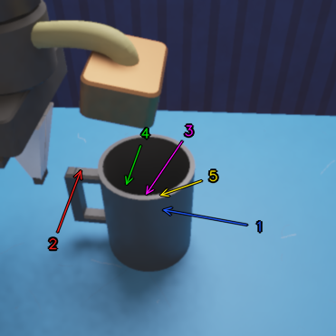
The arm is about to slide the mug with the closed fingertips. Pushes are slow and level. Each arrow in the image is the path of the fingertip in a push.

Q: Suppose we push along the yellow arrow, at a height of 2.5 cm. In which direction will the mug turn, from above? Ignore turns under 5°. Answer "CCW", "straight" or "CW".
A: CCW
